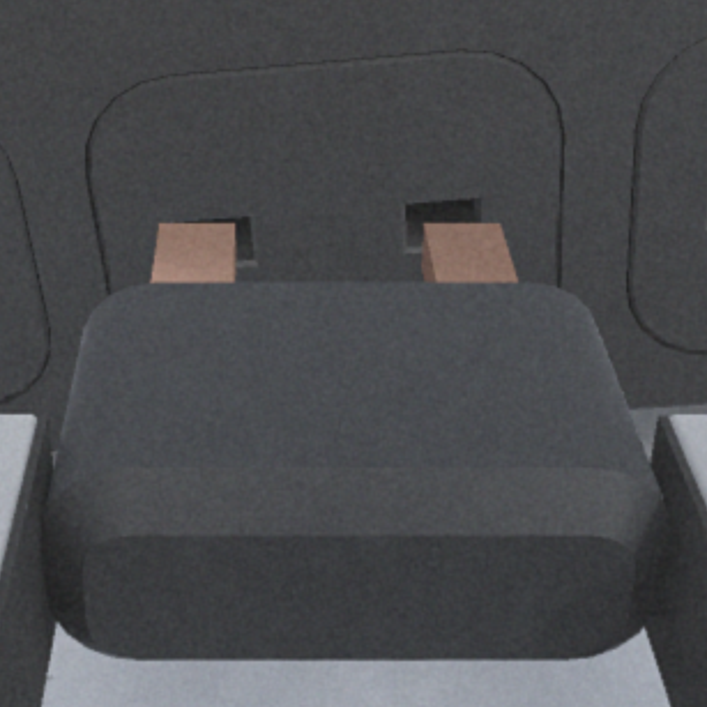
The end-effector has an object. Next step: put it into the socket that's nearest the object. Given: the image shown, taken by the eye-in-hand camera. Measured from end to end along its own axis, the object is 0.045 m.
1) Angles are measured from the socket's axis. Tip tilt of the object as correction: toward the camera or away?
As correction, the tip should be tilted 4° toward the camera.
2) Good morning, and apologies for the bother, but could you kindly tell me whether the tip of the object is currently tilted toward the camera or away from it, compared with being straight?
Away
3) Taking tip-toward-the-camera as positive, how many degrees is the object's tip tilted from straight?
-4 degrees
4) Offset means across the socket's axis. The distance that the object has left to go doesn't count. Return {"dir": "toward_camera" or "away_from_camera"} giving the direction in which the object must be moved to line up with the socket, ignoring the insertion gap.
{"dir": "away_from_camera"}
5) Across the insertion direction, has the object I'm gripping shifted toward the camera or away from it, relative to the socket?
It has shifted toward the camera.
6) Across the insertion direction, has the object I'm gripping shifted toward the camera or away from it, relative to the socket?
It has shifted toward the camera.
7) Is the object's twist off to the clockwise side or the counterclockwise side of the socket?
clockwise
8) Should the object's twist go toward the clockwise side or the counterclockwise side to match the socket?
counterclockwise
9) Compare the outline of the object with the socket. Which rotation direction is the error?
Clockwise
